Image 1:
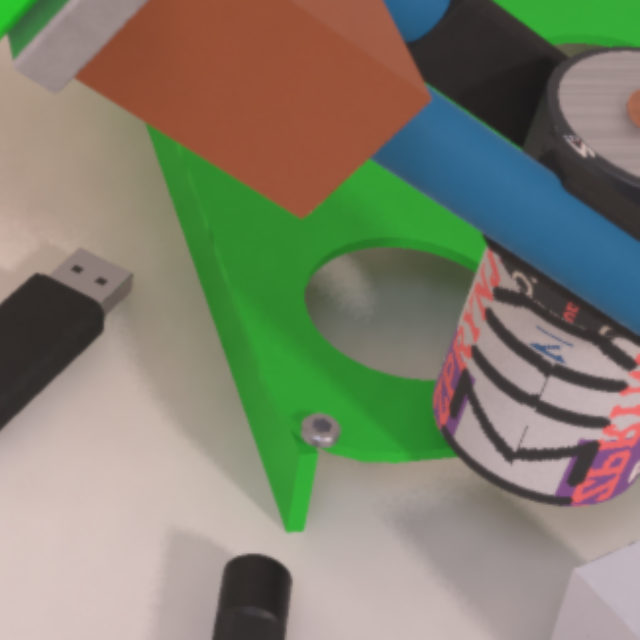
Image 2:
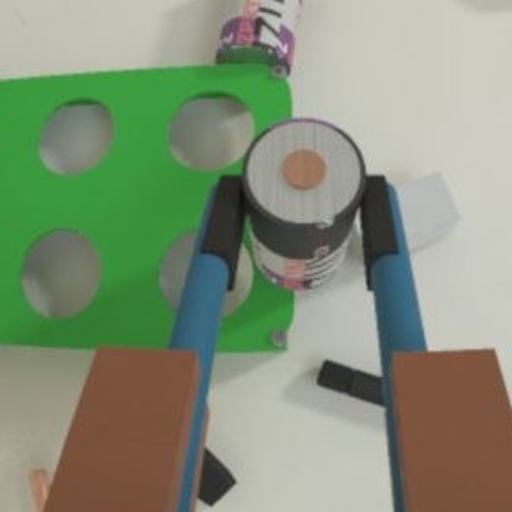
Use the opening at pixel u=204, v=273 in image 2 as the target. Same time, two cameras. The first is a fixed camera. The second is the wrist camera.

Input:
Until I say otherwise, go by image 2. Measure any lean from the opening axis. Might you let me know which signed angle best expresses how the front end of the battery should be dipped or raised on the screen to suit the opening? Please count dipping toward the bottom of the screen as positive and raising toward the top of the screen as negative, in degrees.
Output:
-4°
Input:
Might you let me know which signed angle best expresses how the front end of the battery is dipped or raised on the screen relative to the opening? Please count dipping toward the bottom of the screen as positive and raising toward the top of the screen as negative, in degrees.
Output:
+4°
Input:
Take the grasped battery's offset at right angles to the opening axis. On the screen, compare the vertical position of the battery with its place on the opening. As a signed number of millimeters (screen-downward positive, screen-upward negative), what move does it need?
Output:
+9.2 mm
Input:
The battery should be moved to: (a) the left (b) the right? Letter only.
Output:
a
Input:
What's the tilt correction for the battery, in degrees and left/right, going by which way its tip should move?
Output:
3° right
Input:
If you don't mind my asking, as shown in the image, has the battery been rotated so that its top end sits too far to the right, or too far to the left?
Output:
Its top end sits 3° too far to the right.
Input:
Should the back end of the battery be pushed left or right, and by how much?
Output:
Left, 3°
